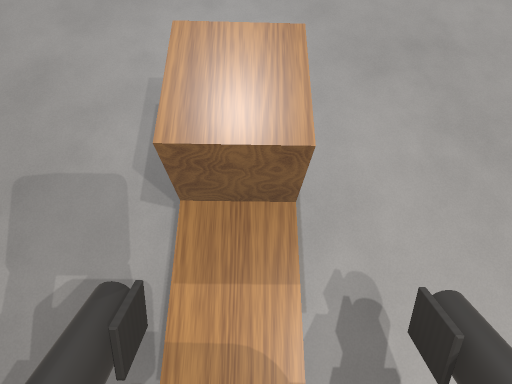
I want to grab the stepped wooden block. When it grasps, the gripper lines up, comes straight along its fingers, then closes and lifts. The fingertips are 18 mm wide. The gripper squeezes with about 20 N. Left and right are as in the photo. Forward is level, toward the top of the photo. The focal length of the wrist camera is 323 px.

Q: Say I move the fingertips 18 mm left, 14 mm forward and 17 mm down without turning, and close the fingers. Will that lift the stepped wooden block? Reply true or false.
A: true
